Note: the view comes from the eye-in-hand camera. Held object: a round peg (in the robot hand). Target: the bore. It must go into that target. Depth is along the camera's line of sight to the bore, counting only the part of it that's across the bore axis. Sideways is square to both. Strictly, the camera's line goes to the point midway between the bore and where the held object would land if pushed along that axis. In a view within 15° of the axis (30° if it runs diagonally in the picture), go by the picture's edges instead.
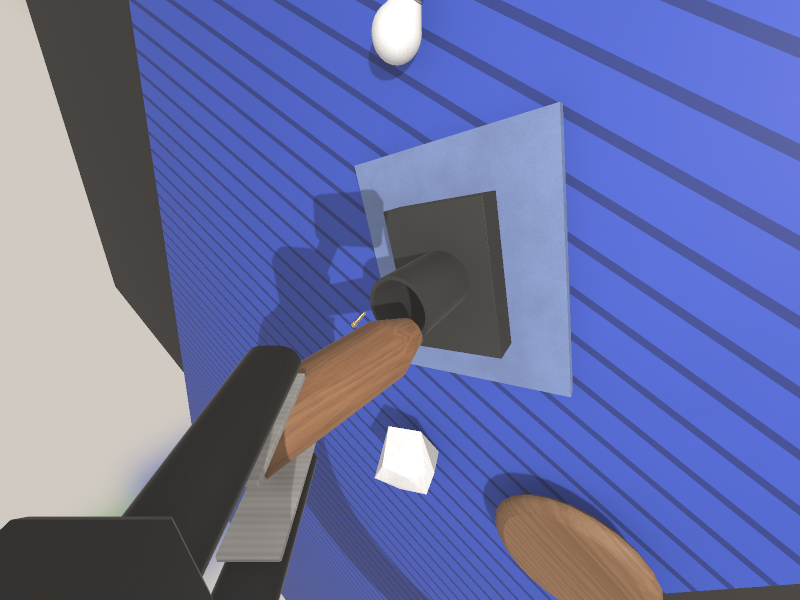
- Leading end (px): (411,331)
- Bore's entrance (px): (397,310)
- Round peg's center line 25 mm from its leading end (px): (368,359)
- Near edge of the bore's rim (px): (416,294)
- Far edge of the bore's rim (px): (381,323)
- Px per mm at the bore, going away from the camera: 1.5
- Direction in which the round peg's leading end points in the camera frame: [0.74, -0.41, 0.54]
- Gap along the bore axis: 4 mm
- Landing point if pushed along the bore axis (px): (416,327)
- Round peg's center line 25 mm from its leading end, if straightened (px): (377,359)
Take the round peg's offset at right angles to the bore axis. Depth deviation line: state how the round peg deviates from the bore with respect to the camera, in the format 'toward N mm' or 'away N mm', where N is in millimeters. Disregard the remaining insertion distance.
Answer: toward 3 mm
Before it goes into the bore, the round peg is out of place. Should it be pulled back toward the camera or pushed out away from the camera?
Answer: Pushed out
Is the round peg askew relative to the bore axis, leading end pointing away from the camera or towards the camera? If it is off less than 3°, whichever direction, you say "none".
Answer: Towards
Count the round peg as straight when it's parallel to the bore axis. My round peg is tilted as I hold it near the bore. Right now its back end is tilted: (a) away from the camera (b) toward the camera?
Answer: a
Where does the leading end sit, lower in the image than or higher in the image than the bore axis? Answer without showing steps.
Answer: Lower
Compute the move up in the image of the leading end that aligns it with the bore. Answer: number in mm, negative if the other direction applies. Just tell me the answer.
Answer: 12
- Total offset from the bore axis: 12 mm
